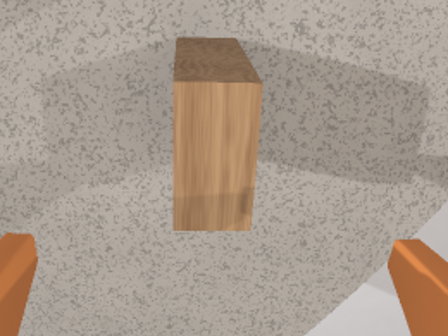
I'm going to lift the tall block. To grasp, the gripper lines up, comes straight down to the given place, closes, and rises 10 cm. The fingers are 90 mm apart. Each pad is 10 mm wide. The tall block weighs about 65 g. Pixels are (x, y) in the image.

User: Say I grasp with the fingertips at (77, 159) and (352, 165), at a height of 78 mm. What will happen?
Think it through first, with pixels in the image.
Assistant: Way in: clear.
Between the pads: nothing. They close 2 mm short of it.
Answer: The fingers miss it, and close on air.
